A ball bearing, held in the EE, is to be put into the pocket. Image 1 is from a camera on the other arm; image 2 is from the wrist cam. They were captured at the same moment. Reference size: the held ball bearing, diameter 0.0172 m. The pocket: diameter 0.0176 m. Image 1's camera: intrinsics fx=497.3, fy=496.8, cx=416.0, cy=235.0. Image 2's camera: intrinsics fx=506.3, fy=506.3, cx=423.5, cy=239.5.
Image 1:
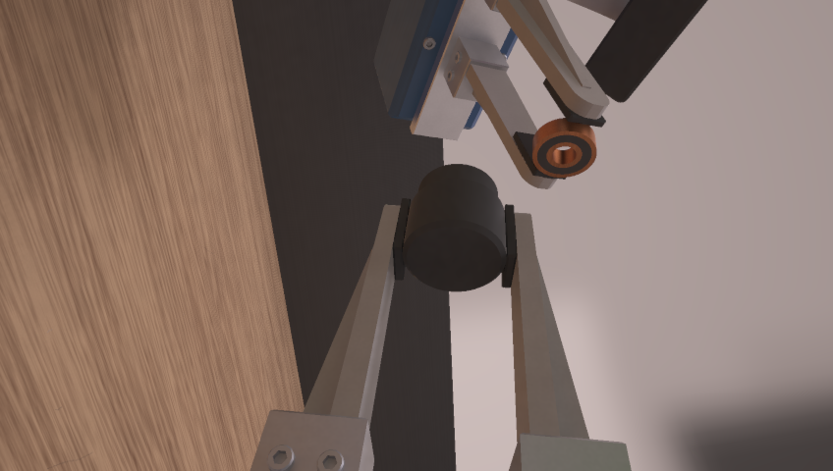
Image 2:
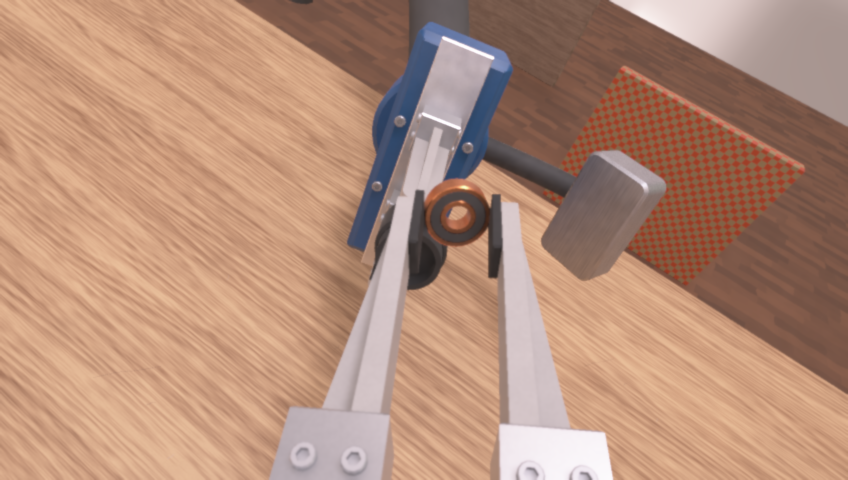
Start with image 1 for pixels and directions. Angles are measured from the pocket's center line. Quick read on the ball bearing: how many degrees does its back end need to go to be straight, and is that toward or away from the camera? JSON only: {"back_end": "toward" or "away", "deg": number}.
{"back_end": "away", "deg": 7}
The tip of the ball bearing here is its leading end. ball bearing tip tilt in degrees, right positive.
-4
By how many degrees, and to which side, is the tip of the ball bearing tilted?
4° to the left
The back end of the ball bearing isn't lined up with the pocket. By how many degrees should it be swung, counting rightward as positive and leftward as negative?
-4°
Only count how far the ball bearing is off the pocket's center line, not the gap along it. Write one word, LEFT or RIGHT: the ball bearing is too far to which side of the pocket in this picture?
RIGHT
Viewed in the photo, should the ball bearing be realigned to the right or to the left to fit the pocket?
Left
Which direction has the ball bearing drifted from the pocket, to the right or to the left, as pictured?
It has drifted to the right.
